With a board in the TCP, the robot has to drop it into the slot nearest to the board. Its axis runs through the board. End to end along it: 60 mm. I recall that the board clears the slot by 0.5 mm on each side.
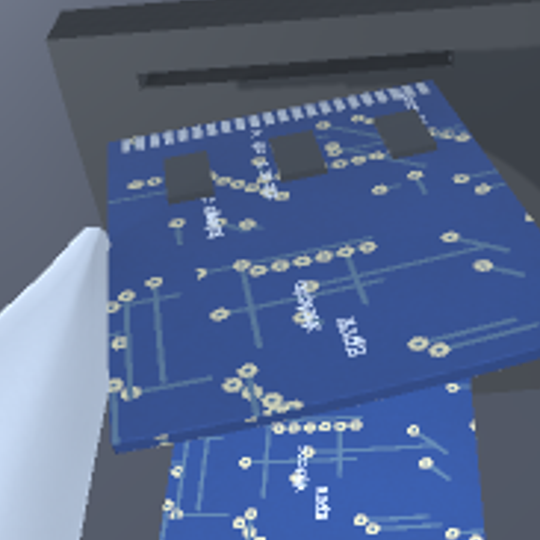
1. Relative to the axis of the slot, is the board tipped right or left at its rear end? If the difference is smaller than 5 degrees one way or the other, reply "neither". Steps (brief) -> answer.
Leading end at (272, 115)
50 mm back along its center line: (344, 331)
If it were straight, that would be at (235, 398)
The difference has a component of 99.2 px right
At about 10.08 px/mm, that's 99.2 / 10.08 = 9.8 mm
Its rear end leans asin(9.8 / 50) = 11° that way, so its leading end points left
Answer: Right
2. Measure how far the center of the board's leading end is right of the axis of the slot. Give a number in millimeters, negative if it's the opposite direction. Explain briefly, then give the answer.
Leading end at (272, 115), slot at (293, 71)
Gap along the axis ≈ 12.8 mm
Pushed straight in, it lands at (279, 66)
Its miss has a component of 14.3 px left
Scale that way ≈ 6.63 px/mm
Offset = 14.3 / 6.63 = 2.2 mm
Answer: -2.2
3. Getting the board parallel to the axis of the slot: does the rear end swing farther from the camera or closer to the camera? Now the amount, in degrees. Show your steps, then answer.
Leading end at (272, 115)
50 mm back along its center line: (344, 331)
If it were straight, that would be at (235, 398)
The difference has a component of 64.4 px closer to the camera
At about 6.4 px/mm, that's 64.4 / 6.4 = 10.1 mm
Its rear end leans asin(10.1 / 50) = 12° that way, so its leading end points farther from the camera
Answer: 12 degrees farther
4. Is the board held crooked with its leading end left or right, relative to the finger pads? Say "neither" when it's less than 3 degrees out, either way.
Left
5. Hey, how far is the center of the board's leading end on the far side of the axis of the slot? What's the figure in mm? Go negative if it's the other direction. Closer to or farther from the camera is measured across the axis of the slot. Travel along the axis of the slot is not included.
-0.5
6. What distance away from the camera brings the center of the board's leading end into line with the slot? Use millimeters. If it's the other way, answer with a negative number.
0.5
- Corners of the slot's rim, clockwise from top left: (139, 75), (450, 52), (451, 66), (143, 89)
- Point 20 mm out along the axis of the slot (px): (283, 152)
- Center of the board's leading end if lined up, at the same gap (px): (287, 120)
